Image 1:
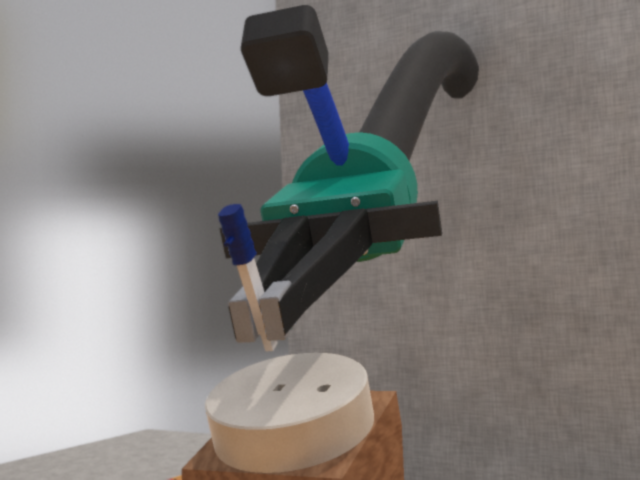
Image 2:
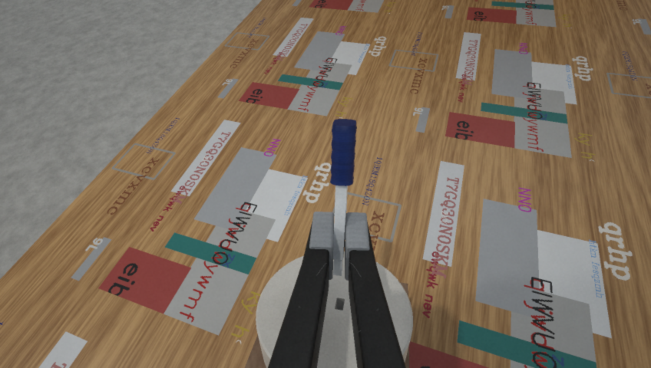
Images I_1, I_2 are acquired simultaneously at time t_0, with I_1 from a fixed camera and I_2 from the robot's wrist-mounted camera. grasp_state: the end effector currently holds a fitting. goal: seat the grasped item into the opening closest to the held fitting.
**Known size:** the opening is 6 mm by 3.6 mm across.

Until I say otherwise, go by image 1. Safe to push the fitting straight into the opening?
Not yet. Tilt the fitting's rear end 5° right and 9° away from the camera, pivoting on its leading end. Twist it 4° clockwise, as seen from its rear end. Move the fitting 2 mm away from the camera. Then slide it straight in.
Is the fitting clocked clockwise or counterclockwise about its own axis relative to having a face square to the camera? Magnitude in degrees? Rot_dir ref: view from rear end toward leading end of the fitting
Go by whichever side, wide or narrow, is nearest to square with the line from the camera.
Hard to tell from this view: probably between 34° clockwise and 0°. I'd look again from closer, or from another side.
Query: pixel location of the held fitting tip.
(271, 347)
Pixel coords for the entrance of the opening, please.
(279, 387)
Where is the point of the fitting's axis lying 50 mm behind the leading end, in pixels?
(238, 237)
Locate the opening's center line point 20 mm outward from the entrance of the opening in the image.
(270, 343)
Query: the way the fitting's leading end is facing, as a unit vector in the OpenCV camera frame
[0.23, 0.89, 0.40]
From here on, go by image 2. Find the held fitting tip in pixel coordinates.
(337, 271)
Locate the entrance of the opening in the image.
(339, 303)
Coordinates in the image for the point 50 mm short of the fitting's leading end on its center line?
(343, 155)
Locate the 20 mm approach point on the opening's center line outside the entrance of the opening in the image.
(340, 273)
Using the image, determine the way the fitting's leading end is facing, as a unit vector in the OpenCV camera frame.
[-0.02, 0.91, 0.42]
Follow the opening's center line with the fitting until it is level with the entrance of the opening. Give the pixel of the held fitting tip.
(337, 300)
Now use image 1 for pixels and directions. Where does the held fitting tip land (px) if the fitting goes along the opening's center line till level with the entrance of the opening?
(280, 389)
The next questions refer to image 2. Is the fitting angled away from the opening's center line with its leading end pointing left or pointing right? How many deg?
Left, 1°
